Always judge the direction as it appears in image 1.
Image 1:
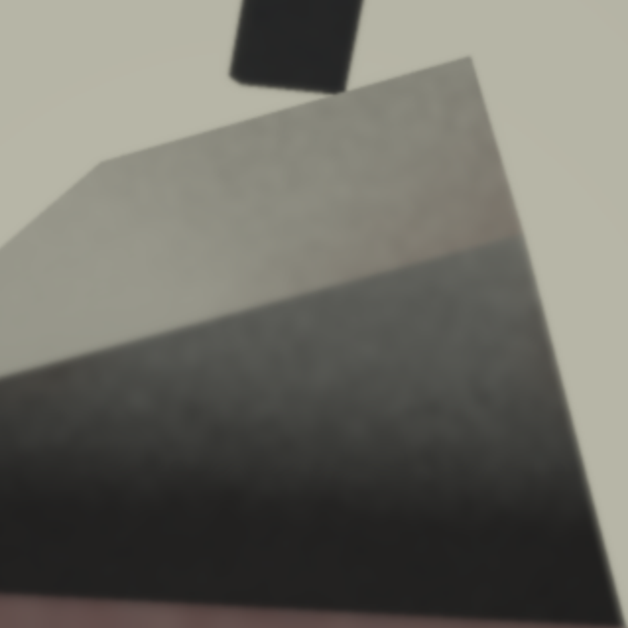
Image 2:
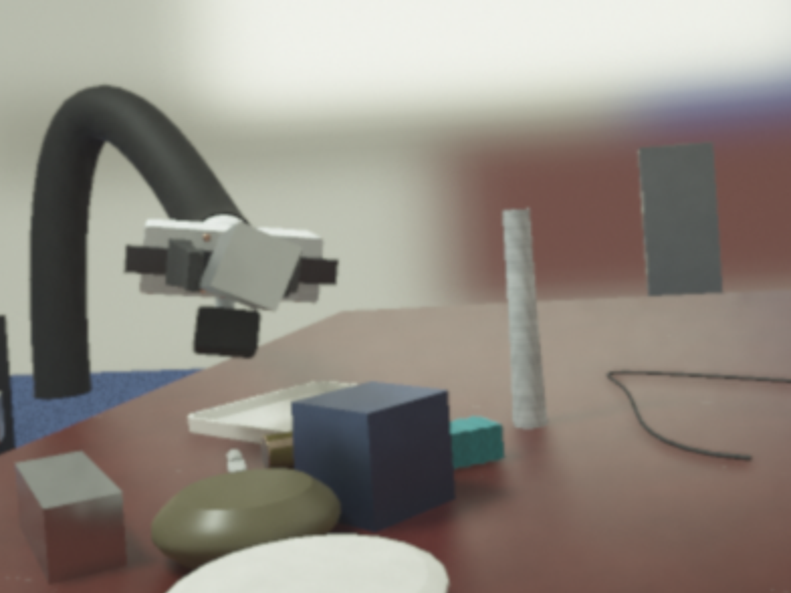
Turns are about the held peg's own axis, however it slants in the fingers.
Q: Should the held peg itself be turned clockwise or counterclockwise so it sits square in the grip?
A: clockwise
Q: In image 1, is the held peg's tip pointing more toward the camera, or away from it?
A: away
